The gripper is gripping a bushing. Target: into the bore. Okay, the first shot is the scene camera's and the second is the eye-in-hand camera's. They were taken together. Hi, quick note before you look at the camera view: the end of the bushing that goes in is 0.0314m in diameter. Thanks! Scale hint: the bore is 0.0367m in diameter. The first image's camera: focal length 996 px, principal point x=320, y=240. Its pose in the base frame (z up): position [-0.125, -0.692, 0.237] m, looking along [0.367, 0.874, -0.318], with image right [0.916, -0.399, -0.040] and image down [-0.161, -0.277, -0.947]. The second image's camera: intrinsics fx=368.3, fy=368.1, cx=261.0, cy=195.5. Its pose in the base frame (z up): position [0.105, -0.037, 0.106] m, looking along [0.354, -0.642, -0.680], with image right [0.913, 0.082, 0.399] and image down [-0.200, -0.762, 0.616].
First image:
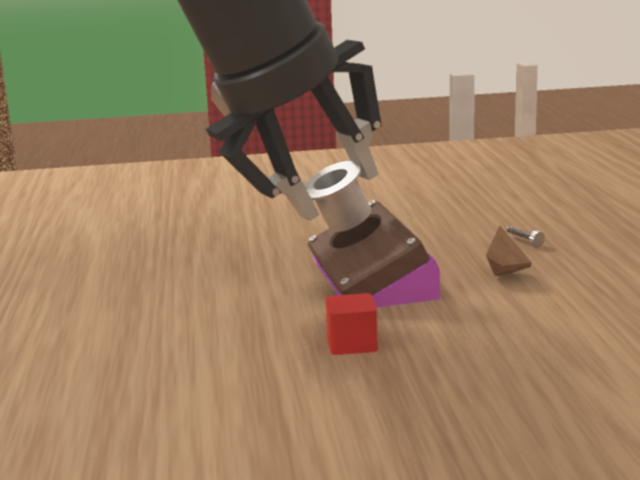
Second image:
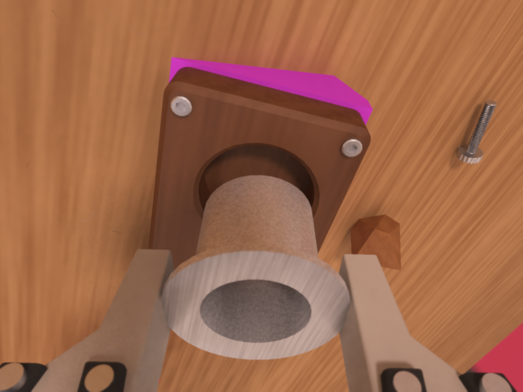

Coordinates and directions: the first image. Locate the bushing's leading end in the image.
x=349, y=217
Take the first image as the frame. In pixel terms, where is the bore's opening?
x=355, y=230
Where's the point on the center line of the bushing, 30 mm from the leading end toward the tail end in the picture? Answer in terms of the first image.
x=331, y=181
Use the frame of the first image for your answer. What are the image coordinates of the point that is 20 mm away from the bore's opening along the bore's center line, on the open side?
x=342, y=206
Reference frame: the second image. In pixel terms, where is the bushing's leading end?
x=258, y=218
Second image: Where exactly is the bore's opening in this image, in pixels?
x=256, y=199
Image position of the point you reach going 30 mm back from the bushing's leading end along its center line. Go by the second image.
x=255, y=308
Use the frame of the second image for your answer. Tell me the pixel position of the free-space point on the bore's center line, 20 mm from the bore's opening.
x=253, y=243
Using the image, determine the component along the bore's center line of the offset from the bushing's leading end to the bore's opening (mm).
10.0 mm
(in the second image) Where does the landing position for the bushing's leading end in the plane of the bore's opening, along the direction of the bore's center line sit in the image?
x=259, y=198
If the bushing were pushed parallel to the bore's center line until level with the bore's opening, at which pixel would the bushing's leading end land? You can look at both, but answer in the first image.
x=356, y=229
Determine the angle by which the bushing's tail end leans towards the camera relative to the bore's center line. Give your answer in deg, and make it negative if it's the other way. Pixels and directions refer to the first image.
3.6
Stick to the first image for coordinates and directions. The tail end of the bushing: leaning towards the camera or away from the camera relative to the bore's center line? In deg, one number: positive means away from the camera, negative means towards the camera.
-3.6
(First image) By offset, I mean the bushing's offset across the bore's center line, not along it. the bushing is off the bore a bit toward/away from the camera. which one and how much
away, 0.7 mm
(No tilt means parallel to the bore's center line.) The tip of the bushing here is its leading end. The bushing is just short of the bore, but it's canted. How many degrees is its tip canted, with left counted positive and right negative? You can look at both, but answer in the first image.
+2.4°
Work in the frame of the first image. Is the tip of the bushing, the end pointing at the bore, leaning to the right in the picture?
No
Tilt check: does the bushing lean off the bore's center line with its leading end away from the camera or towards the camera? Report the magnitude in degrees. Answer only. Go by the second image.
towards, 4.1 degrees
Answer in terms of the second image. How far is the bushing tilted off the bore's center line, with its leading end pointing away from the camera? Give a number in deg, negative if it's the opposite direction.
-4.1
